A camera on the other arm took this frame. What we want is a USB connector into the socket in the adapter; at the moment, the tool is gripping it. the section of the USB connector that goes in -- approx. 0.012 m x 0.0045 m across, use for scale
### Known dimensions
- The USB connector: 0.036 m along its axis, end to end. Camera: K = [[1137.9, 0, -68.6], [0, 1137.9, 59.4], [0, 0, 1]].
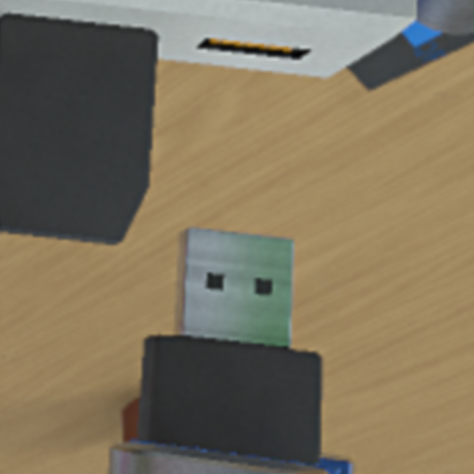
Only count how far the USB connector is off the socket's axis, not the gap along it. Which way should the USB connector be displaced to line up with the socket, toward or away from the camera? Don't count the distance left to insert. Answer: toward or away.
toward
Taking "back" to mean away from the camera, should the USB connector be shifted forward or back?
forward
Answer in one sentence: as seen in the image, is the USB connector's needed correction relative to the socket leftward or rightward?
Its needed correction is rightward.
